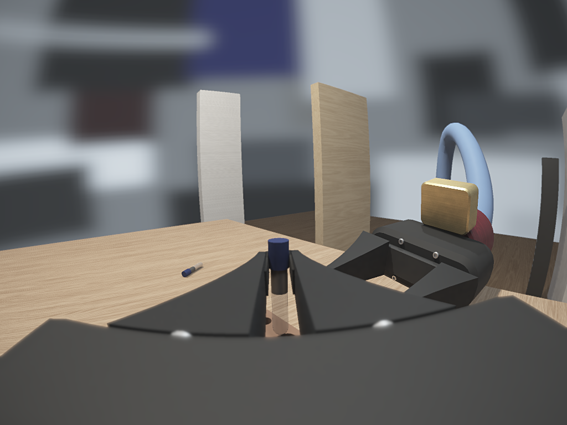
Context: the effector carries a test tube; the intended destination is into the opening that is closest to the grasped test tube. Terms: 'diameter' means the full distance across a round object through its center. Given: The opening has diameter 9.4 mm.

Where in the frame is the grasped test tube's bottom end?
(280, 333)
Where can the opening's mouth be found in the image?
(287, 338)
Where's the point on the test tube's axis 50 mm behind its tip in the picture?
(278, 246)
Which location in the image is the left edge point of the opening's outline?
(278, 338)
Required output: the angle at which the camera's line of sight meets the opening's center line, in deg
54 degrees
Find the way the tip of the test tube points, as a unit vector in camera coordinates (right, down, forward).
[0.02, 0.99, 0.13]
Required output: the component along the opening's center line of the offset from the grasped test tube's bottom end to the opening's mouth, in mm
2.7 mm
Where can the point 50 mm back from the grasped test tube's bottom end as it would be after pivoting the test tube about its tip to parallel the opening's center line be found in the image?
(276, 246)
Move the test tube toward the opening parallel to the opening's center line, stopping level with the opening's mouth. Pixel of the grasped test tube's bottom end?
(280, 337)
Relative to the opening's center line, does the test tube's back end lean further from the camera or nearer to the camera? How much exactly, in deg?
further, 1 degree
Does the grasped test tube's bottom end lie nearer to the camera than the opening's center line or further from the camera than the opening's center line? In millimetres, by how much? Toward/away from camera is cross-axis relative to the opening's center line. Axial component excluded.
further, 1.0 mm
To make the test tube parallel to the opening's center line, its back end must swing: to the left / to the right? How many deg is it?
left, 1 degree
